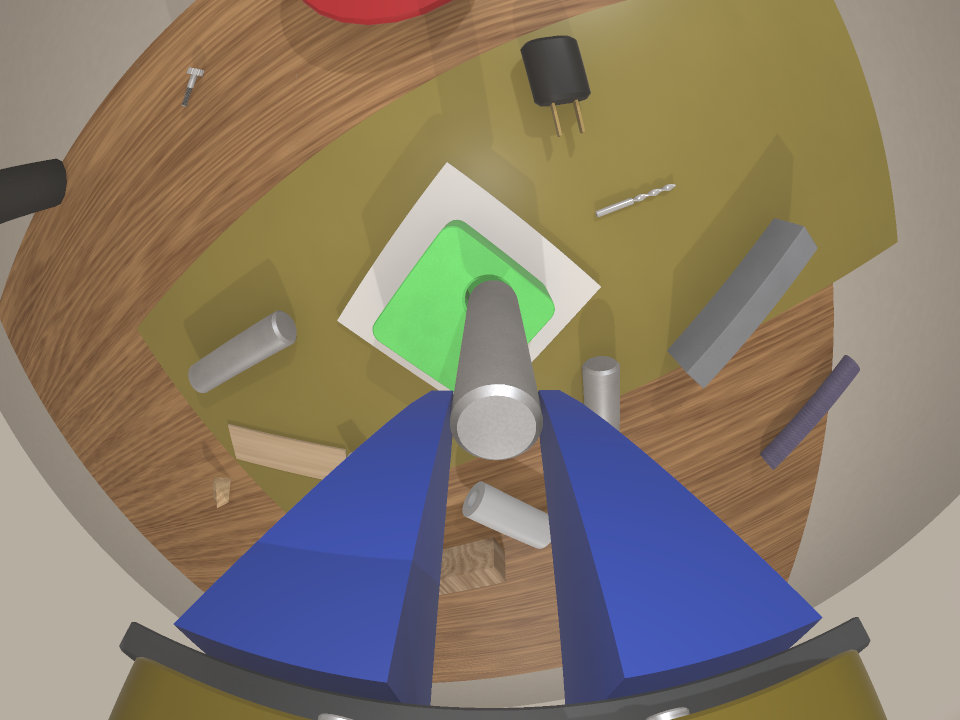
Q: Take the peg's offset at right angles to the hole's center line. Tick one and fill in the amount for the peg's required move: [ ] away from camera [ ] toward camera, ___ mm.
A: Away from camera, 1.5 mm
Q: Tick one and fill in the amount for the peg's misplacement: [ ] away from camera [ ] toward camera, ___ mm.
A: Toward camera, 1.5 mm
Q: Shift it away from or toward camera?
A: Away
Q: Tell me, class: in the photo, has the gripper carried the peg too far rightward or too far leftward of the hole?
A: It has carried it too far rightward.
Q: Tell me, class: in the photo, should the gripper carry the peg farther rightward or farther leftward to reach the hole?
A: It should carry it farther leftward.
